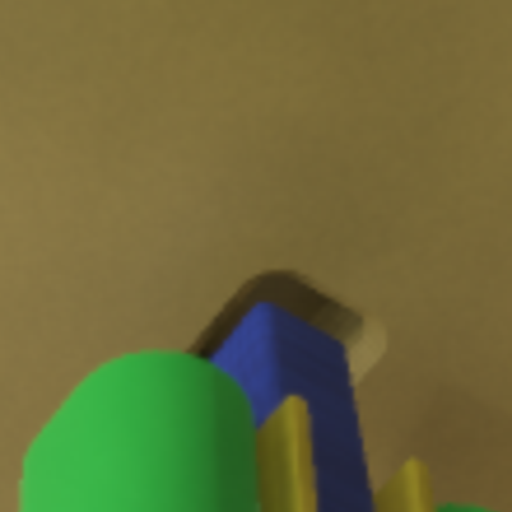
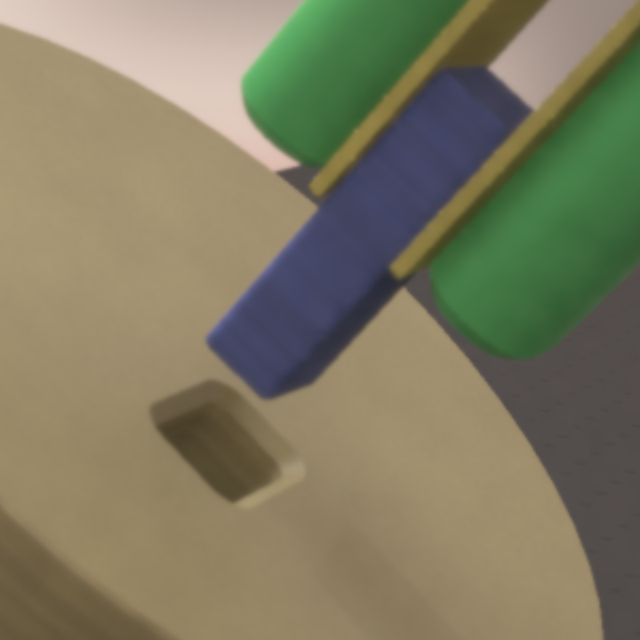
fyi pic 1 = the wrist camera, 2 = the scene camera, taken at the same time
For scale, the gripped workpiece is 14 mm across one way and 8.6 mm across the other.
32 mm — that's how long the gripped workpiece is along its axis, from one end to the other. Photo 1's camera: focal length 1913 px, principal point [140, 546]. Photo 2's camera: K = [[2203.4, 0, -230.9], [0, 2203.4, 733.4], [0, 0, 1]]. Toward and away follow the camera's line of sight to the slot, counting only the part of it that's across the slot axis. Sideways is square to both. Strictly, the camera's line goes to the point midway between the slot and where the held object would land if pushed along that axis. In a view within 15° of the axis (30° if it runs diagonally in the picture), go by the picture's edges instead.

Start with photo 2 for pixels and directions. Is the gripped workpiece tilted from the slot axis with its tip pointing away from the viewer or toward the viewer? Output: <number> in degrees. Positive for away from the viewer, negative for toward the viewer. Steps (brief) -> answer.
Tip at [258, 363]
30 mm back along its center line: [483, 114]
If it were straight, that would be at [480, 120]
The difference has a component of 7.4 px away from the viewer
At about 3.27 px/mm, that's 7.4 / 3.27 = 2.3 mm
Its rear end leans asin(2.3 / 30) = 4° that way, so its tip points toward the viewer
Final answer: -4
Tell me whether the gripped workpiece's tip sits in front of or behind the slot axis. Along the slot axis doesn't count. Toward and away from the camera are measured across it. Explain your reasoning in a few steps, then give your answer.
Photo 2: tip at [258, 363], slot at [229, 441]
Photo 1: tip at [253, 384], slot at [267, 372]
Let g be the gap along the axis, d the offset away from photo 2's camera, and s the offset to the right in photo 2
s ≈ -3.0 mm
In photo 2 it looks 7.3 mm out along the axis: 0.91 g + 0.42 d = 7.3
In photo 1 it looks 0.9 mm out along the axis: 0.63 g - 0.68 d + 0.37 s = 0.9
Solving: g = 6.6 mm, d = 3.1 mm
Final answer: behind
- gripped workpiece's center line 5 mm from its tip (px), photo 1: [258, 422]
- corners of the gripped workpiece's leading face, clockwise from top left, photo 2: [199, 340], [253, 324], [315, 385], [264, 404]
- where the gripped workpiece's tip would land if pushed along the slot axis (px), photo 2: [215, 410]
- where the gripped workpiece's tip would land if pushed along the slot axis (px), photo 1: [250, 332]
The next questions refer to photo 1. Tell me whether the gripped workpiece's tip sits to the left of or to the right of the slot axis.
left
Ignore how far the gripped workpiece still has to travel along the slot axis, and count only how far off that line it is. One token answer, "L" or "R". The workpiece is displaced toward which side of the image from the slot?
L
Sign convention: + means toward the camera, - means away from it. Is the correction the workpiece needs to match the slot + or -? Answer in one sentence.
The correction is -.
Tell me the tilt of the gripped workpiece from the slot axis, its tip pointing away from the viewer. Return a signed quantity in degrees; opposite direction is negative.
4
